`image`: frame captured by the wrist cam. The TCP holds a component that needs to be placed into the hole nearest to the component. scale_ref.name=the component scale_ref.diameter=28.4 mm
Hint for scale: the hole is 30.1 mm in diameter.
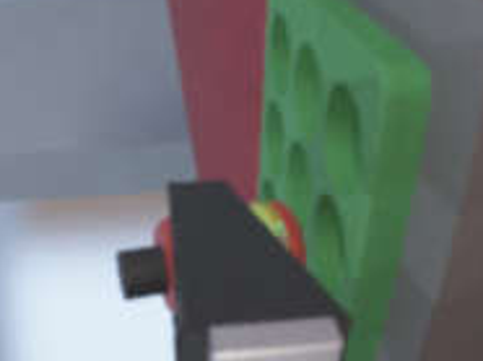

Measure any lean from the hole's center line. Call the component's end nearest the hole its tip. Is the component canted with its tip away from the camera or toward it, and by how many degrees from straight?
Tip away from the camera, 8°

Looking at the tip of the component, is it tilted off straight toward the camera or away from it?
Away

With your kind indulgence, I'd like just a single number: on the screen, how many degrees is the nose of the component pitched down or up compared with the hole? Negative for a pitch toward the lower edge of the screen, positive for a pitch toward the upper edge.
+5°
